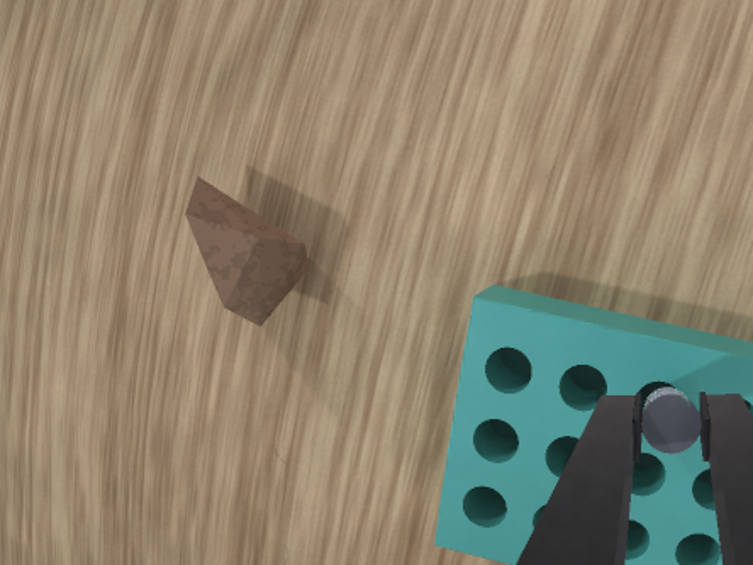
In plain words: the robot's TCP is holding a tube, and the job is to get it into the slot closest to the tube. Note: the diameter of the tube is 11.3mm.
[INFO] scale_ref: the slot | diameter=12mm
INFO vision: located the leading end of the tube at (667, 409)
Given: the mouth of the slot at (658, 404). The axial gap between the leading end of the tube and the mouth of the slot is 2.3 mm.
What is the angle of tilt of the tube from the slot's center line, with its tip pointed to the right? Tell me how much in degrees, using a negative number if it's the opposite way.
-0.8
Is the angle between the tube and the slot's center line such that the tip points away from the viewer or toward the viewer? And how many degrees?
Away, 13.1°
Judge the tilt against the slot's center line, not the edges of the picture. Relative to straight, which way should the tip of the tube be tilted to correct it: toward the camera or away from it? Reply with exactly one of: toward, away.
toward
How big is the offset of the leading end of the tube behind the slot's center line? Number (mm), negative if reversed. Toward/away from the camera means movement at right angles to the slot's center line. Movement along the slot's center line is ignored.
0.6
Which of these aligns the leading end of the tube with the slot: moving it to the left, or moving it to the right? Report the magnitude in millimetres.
Left, 2.1 mm
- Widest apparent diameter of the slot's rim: 48 px
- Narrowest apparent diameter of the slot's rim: 46 px
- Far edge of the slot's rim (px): (658, 427)
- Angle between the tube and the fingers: 15.6°
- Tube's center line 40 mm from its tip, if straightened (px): (667, 468)
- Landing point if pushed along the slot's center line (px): (667, 407)
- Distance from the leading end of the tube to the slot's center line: 2.2 mm
